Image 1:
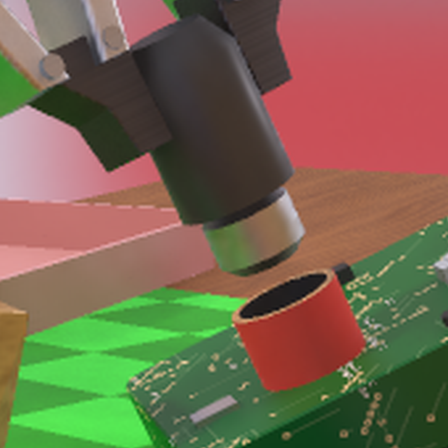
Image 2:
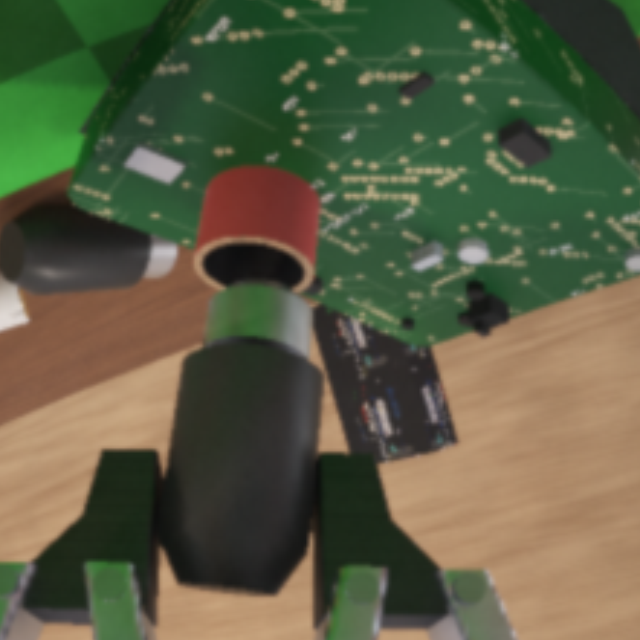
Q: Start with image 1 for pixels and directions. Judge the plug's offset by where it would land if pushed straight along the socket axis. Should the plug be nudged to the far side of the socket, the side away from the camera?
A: No
